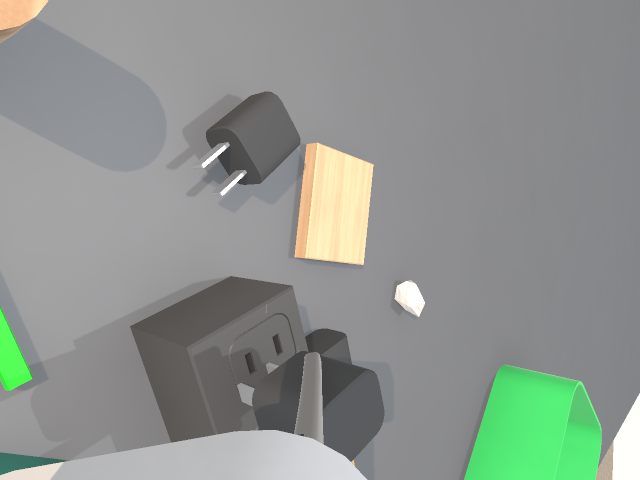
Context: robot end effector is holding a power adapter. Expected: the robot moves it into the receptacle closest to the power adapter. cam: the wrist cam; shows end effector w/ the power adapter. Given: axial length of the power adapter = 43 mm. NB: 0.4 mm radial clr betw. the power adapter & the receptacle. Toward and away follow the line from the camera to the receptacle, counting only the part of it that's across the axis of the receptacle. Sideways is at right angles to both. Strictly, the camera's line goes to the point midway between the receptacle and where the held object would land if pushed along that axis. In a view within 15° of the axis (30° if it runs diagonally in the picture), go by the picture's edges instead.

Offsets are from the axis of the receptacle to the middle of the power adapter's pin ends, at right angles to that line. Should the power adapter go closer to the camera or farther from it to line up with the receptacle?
Farther
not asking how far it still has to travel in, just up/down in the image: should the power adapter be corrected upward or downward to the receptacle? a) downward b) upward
b
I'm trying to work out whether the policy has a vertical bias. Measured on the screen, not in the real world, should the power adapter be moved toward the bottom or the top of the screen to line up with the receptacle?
Top
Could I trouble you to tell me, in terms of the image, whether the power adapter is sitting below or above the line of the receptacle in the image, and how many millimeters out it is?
Below, 9.5 mm
